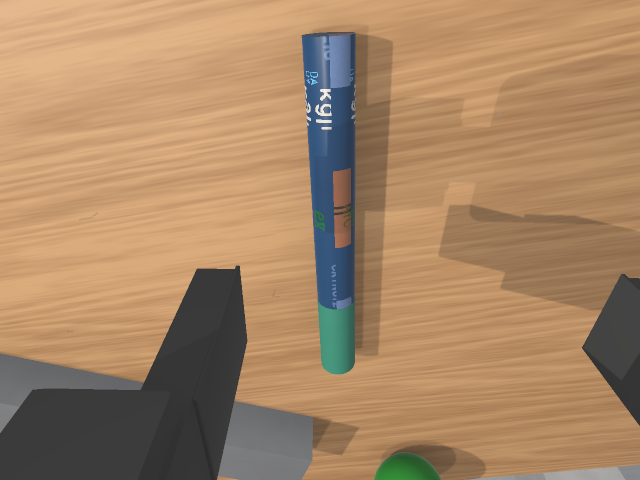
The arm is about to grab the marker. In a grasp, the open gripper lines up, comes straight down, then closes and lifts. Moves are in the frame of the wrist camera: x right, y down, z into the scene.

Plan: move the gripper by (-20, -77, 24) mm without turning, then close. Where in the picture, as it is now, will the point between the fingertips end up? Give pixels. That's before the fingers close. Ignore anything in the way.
(334, 35)

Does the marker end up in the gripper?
Yes

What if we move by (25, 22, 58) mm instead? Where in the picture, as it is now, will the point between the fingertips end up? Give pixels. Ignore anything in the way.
(446, 340)

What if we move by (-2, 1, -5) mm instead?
(417, 316)

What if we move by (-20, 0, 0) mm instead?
(337, 309)

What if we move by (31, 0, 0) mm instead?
(553, 309)

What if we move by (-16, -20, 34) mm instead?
(346, 228)

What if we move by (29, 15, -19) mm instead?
(606, 409)

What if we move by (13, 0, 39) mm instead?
(429, 288)

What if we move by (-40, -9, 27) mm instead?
(266, 262)
